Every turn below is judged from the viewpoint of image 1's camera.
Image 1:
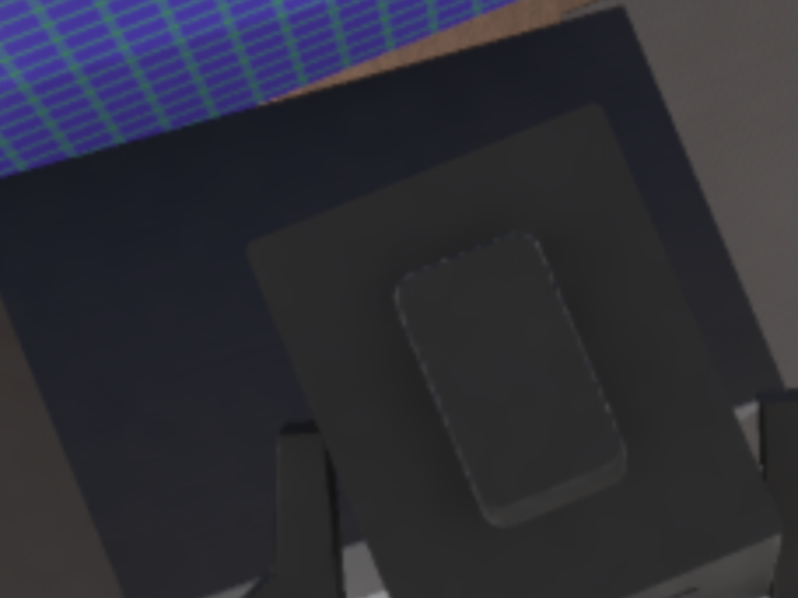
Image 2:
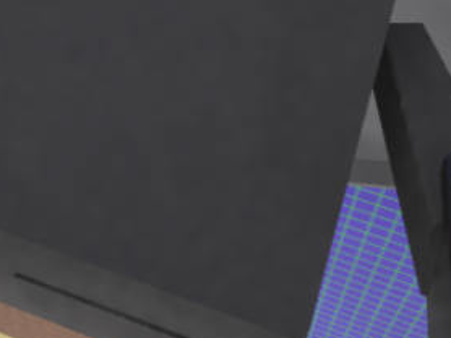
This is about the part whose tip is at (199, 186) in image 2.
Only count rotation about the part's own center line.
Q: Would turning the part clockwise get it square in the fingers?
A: yes
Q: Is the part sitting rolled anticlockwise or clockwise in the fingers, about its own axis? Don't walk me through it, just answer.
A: anticlockwise
